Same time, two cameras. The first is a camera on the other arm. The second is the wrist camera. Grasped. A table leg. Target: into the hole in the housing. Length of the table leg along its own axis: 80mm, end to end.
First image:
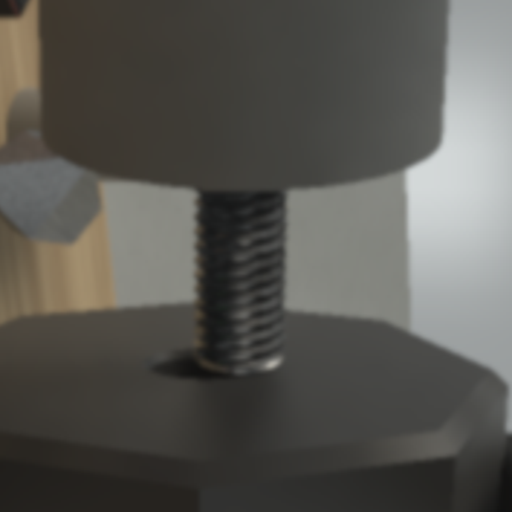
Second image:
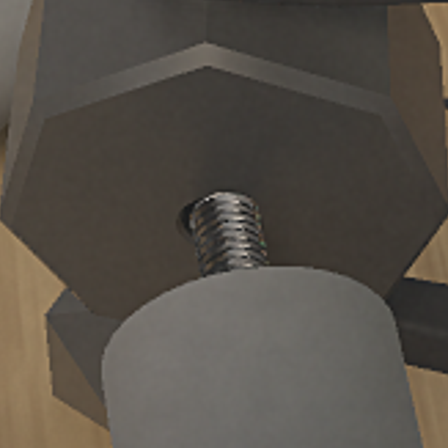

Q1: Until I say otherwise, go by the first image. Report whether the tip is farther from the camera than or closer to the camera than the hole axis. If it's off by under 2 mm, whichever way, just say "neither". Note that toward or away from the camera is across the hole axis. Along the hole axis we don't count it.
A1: neither
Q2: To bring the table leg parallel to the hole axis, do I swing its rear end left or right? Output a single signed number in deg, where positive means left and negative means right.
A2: -1
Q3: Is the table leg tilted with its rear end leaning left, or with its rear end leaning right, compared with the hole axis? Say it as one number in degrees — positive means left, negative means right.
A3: 1
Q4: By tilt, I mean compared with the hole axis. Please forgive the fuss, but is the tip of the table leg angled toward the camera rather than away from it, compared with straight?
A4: No
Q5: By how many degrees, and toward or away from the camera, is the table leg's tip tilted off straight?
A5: 10 degrees, away from the camera.
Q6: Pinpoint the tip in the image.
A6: (239, 357)
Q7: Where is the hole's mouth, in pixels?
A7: (201, 363)
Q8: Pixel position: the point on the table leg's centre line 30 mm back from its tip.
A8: (242, 10)
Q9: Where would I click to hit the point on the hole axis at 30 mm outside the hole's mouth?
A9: (205, 12)
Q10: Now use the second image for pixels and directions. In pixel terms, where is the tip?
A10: (223, 212)
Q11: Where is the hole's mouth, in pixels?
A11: (219, 225)
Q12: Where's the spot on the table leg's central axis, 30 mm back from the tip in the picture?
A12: (264, 434)
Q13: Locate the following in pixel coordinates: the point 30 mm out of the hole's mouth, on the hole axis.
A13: (213, 446)
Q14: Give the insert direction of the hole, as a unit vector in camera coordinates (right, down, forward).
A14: [-0.01, -0.89, 0.46]
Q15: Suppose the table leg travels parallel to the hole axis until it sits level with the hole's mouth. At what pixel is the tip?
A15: (223, 207)
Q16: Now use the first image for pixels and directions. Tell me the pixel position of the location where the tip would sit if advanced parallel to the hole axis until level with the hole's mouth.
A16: (238, 366)
